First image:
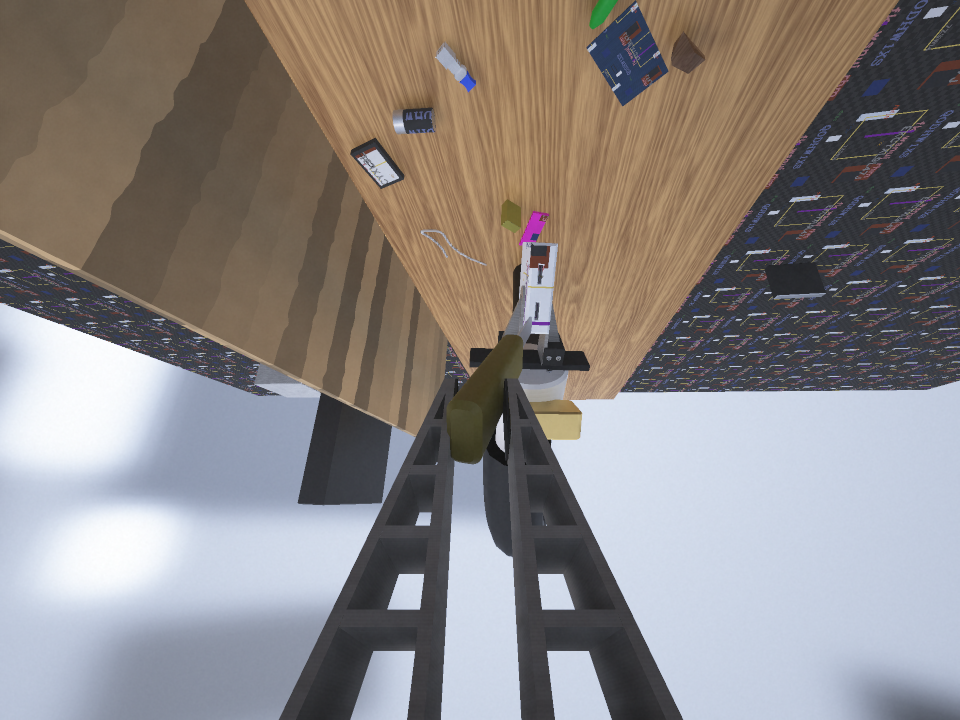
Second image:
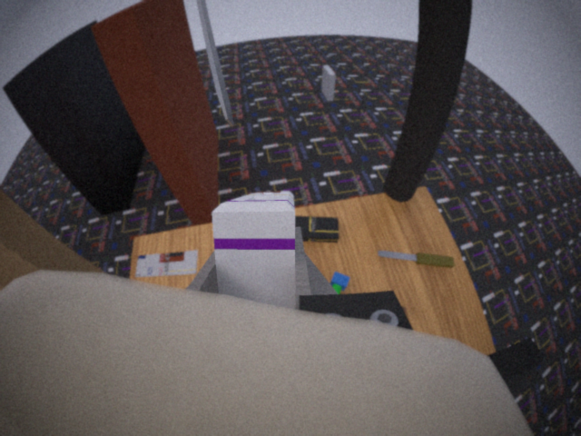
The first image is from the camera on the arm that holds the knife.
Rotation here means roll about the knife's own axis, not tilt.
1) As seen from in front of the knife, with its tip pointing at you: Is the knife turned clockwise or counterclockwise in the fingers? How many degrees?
0°
